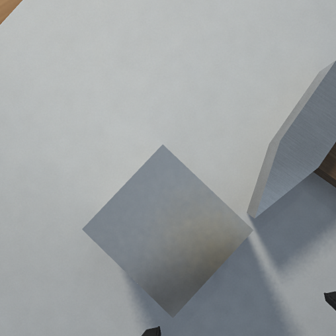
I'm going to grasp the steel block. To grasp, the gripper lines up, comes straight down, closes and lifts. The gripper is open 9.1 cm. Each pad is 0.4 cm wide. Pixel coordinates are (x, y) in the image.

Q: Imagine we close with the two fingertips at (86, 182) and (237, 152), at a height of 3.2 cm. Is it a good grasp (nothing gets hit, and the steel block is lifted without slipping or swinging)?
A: No.
